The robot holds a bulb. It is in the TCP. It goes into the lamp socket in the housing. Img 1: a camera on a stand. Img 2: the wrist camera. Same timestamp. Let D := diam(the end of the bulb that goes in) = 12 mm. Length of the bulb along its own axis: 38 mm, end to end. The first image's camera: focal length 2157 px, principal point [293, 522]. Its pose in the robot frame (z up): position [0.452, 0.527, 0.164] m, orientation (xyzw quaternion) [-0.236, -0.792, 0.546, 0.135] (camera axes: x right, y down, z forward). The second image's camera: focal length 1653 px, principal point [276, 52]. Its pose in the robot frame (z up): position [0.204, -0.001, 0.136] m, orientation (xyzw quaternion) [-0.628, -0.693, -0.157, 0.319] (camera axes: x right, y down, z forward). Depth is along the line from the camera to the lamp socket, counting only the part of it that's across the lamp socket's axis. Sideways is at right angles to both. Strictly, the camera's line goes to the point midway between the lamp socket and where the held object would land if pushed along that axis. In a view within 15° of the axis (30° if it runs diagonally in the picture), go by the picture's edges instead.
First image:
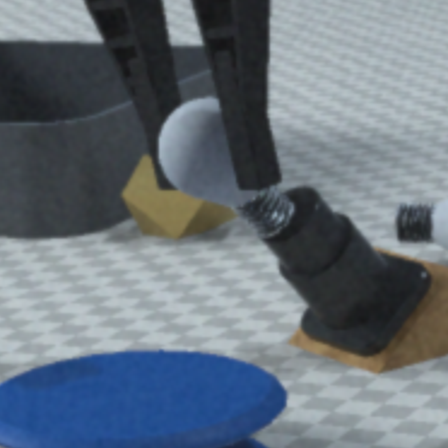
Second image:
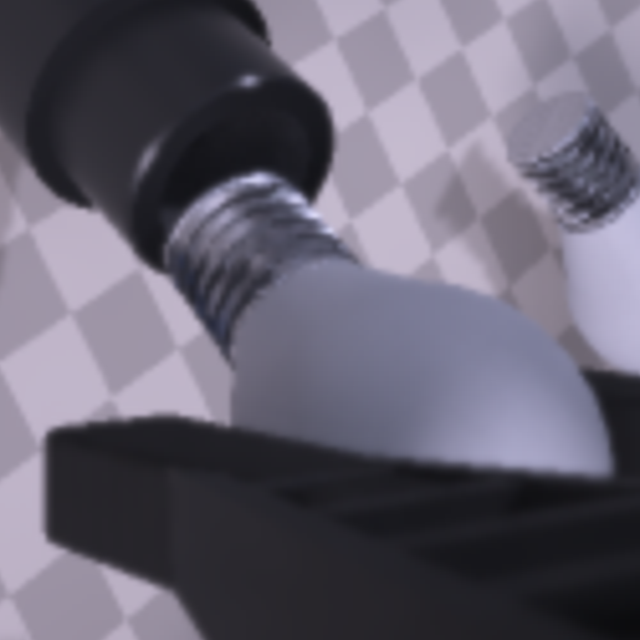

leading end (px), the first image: [275, 220]
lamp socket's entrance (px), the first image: [287, 213]
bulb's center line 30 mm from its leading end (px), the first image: [199, 139]
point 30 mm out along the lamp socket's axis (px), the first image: [219, 132]
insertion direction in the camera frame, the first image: [0.54, 0.55, 0.63]
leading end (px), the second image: [234, 235]
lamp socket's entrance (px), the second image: [236, 182]
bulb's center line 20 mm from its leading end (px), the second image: [366, 406]
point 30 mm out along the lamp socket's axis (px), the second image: [485, 440]
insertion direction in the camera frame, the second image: [-0.53, -0.49, 0.69]
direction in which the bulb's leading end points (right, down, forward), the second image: [-0.46, -0.48, 0.75]
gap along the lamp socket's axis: 1.7 mm
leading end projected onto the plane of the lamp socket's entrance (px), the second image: [222, 222]
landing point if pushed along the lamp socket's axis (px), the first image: [279, 224]
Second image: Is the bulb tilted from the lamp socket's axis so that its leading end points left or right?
right
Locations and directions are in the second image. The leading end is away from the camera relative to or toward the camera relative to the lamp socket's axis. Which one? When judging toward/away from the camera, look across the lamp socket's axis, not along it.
away
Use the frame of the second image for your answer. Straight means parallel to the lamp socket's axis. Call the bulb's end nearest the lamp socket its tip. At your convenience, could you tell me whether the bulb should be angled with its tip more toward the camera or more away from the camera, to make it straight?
Toward
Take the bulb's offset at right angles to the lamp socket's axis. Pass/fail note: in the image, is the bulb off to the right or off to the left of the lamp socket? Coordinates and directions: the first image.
Off to the left
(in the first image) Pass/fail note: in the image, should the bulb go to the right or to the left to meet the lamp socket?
To the right
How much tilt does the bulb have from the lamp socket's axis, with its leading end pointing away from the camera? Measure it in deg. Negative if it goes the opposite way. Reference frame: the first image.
-5
